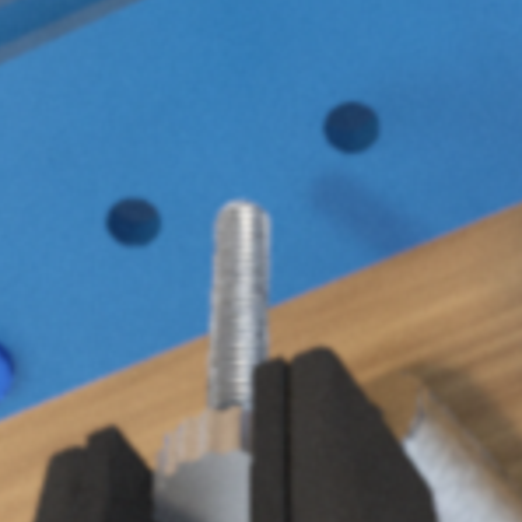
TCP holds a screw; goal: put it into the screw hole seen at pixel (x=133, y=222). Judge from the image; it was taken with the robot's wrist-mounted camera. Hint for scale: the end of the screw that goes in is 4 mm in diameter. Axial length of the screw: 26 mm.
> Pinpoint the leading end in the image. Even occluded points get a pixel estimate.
(242, 220)

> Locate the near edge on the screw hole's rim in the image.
(135, 197)

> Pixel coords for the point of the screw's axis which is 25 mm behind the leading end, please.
(234, 493)

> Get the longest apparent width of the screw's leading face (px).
52 px

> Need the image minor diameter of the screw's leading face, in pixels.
42 px

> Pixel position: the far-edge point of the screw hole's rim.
(131, 247)

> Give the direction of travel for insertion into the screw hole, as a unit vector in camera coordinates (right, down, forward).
[0.02, -0.29, 0.96]

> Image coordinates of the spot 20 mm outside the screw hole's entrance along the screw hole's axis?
(112, 364)

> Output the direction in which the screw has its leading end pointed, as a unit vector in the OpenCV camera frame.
[0.03, -0.45, 0.89]

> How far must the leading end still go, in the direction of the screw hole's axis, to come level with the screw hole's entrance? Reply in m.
0.0113 m

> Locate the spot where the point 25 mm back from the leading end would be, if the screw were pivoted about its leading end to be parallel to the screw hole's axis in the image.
(240, 433)

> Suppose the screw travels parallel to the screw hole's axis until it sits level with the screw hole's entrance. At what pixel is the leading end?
(243, 152)

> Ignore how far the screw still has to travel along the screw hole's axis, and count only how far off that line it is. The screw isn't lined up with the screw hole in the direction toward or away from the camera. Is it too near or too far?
Too near

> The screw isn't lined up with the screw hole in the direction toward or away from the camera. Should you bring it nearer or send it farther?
Farther

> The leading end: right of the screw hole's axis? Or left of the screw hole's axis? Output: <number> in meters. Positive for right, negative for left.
0.0084

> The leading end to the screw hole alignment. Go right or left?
Left

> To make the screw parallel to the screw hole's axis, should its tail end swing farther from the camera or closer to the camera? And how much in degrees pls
Closer, 10 degrees

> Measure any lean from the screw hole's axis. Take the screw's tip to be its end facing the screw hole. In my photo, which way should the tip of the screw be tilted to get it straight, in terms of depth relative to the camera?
Away from the camera
